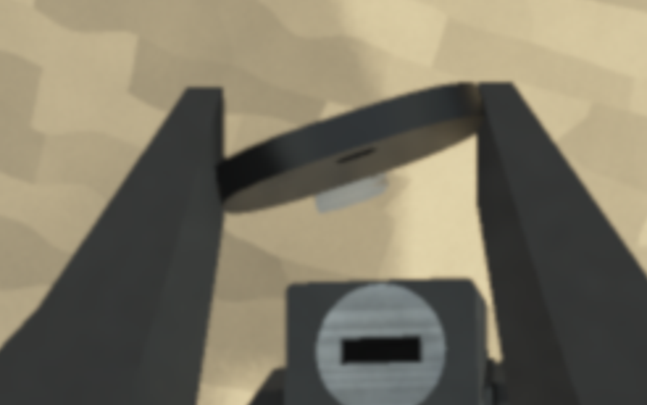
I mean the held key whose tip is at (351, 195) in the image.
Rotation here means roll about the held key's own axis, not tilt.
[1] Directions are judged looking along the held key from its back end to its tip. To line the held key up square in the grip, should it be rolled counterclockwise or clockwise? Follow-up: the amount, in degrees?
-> 17° clockwise
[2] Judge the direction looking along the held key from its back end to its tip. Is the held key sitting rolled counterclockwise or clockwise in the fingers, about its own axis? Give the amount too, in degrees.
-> 17° counterclockwise
